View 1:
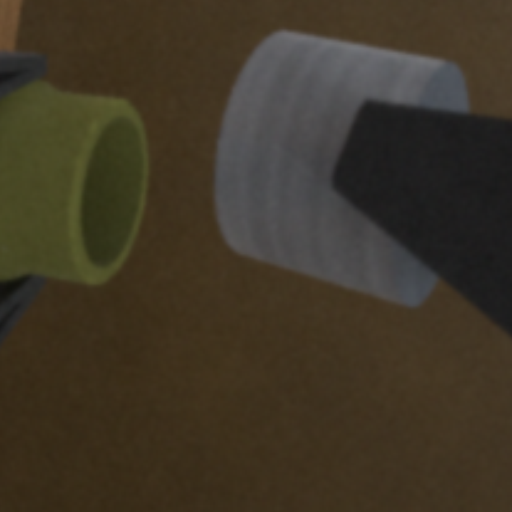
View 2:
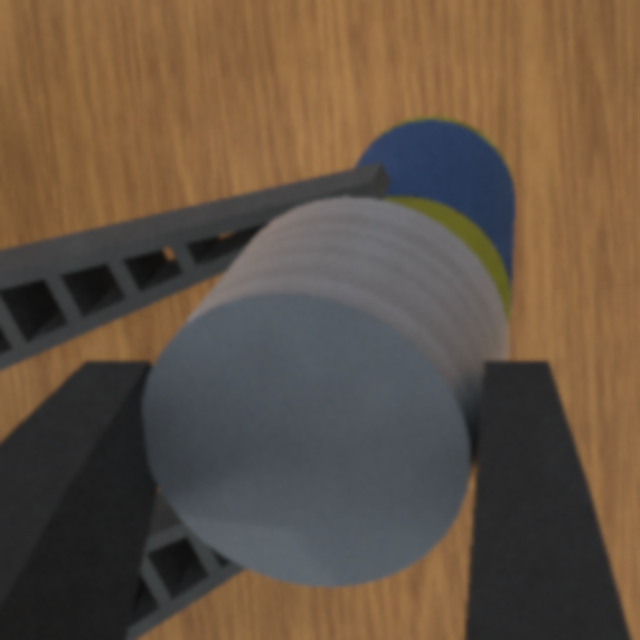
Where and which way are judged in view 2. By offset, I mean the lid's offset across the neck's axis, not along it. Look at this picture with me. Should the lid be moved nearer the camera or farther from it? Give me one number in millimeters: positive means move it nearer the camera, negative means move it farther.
-8.2 mm
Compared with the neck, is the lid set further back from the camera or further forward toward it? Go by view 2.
Further forward
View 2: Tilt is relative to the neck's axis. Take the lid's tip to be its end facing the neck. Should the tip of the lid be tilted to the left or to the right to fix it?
The tip should be tilted to the left.
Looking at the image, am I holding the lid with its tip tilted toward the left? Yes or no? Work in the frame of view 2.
No
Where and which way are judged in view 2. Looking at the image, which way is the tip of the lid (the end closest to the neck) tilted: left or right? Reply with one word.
right
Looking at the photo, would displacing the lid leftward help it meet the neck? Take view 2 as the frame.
No
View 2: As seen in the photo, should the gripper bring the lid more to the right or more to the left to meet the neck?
It should bring it more to the right.
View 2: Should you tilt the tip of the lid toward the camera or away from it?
away
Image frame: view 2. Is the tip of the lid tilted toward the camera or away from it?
toward
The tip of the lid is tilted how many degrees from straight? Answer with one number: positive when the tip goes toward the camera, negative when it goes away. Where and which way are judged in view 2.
+9.2°
